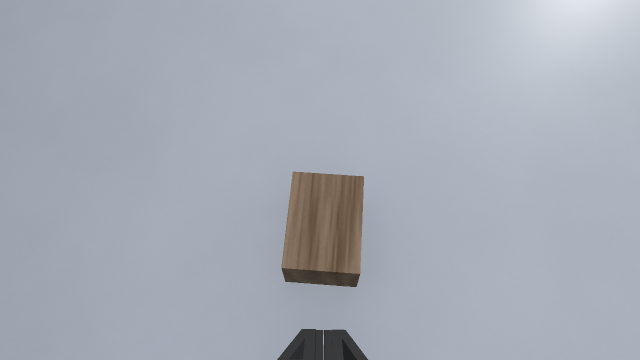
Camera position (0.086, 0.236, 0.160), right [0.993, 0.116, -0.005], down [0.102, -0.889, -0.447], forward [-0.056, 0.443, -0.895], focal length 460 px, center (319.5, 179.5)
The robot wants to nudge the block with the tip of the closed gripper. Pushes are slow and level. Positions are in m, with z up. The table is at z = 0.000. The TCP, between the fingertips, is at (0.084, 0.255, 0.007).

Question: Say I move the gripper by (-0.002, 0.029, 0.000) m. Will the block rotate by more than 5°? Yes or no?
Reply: No
